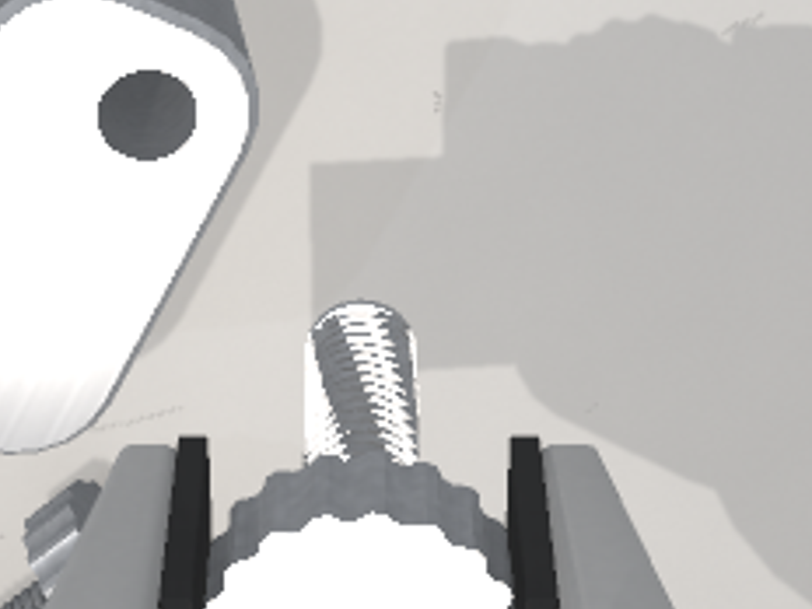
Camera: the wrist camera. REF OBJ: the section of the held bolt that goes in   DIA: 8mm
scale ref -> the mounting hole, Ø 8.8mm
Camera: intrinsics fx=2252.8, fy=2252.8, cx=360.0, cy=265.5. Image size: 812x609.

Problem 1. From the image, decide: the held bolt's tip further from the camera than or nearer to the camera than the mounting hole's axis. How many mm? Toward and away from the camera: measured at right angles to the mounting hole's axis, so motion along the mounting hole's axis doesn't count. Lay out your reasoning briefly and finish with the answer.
Leading end at (361, 343), mounting hole at (147, 115)
Gap along the axis ≈ 38.2 mm
Pushed straight in, it lands at (292, 114)
Its miss has a component of 31.4 px further from the camera
Scale that way ≈ 10.36 px/mm
Offset = 31.4 / 10.36 = 3.0 mm
Final answer: Further, 3.0 mm

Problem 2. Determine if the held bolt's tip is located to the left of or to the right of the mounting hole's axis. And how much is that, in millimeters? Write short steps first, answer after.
Leading end at (361, 343), mounting hole at (147, 115)
Gap along the axis ≈ 38.2 mm
Pushed straight in, it lands at (292, 114)
Its miss has a component of 141.6 px to the right
Scale that way ≈ 11.55 px/mm
Offset = 141.6 / 11.55 = 12.3 mm
Final answer: Right, 12.3 mm

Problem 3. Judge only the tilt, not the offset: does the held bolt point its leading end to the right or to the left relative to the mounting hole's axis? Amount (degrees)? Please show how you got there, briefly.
Leading end at (361, 343)
20 mm back along its center line: (361, 508)
If it were straight, that would be at (409, 504)
The difference has a component of 47.8 px to the left
At about 15.39 px/mm, that's 47.8 / 15.39 = 3.1 mm
Its back end leans asin(3.1 / 20) = 9° that way, so its leading end points to the right
Final answer: Right, 9°
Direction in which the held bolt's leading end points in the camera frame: [0.00, -0.51, 0.86]
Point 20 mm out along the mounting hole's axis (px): (166, 226)
